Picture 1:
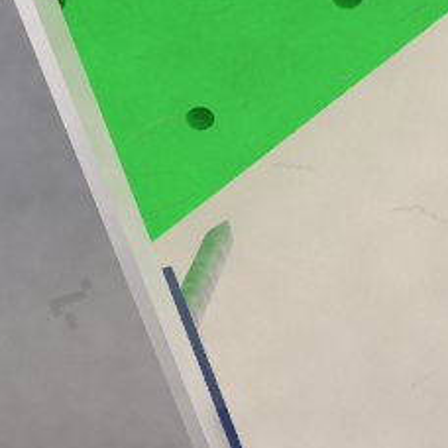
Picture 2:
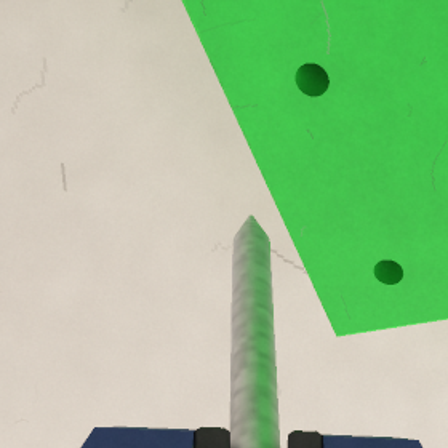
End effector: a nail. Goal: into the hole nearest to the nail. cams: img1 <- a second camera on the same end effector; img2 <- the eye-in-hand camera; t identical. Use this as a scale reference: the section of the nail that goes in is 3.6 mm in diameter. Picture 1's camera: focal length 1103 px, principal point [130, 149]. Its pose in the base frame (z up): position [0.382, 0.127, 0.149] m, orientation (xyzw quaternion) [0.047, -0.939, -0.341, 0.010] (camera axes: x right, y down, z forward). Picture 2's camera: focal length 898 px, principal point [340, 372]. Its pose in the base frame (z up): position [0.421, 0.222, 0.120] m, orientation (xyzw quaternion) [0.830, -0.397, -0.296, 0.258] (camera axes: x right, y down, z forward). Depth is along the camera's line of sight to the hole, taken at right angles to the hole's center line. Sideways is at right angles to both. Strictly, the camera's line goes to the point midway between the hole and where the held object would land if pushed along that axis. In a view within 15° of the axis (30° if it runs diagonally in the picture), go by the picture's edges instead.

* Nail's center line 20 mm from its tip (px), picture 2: [252, 331]
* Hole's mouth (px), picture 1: [200, 118]
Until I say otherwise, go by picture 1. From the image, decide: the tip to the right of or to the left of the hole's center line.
Right
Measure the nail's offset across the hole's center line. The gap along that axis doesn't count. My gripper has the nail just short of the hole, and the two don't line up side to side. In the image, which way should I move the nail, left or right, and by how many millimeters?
Left, 3.8 mm
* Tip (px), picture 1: [227, 221]
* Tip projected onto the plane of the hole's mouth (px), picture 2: [309, 111]
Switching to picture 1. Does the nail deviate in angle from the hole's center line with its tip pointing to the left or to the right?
Right
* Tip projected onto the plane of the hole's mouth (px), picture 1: [226, 111]
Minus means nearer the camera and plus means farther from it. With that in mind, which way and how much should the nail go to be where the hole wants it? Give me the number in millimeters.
+1.3 mm
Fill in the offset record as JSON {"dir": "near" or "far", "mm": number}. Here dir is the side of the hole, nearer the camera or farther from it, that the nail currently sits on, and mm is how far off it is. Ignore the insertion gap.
{"dir": "near", "mm": 1.3}
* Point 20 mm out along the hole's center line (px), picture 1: [197, 209]
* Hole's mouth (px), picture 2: [312, 80]
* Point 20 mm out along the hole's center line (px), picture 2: [263, 163]
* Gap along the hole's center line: 23.9 mm
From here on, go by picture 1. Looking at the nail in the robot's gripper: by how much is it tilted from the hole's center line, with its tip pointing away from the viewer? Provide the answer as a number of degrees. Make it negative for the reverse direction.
14
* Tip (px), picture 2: [250, 217]
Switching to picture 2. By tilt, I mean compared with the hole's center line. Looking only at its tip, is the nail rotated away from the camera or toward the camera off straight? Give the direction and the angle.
Away from the camera, 13°
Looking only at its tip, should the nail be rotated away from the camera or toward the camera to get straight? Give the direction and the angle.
Toward the camera, 13°
